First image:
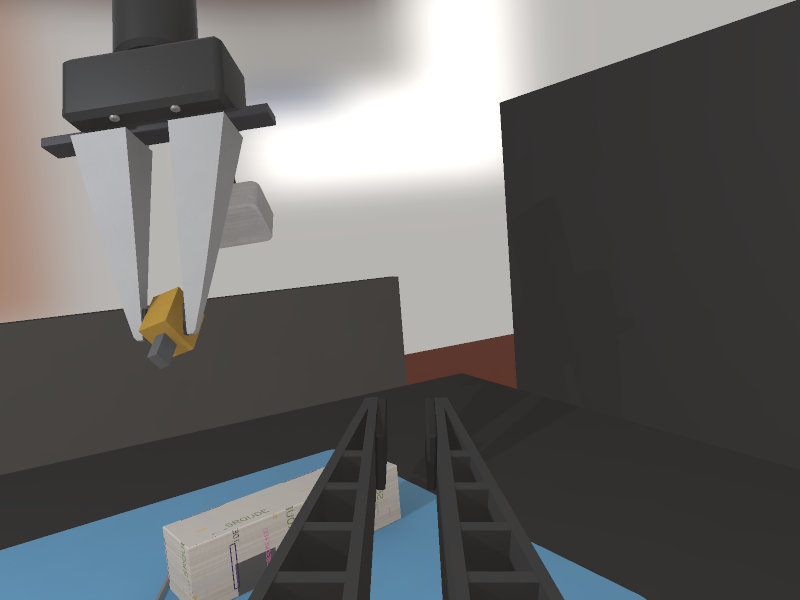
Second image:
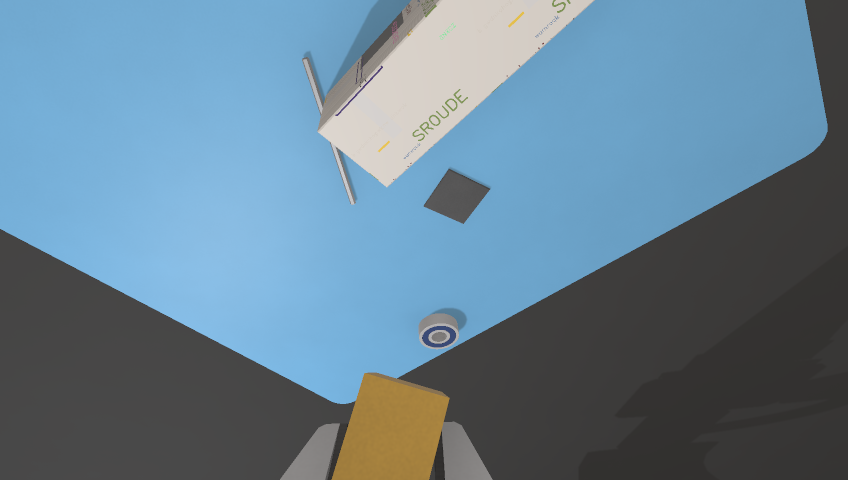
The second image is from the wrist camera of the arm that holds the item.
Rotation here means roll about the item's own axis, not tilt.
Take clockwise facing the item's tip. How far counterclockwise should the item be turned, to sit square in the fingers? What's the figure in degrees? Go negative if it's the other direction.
-16.6
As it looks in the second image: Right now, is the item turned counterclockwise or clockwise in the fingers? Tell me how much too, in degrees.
16.6° clockwise
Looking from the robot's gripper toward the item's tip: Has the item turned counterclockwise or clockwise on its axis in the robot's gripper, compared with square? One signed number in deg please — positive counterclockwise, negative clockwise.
-16.6
